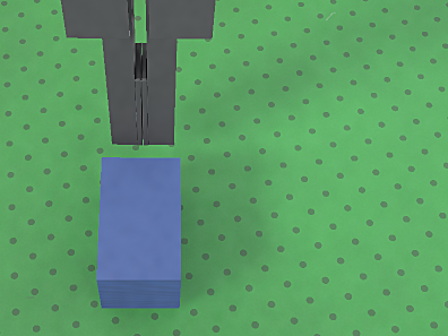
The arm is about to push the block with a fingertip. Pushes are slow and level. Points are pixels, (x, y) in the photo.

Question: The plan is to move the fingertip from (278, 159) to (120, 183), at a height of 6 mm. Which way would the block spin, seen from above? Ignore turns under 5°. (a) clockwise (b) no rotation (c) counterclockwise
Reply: c
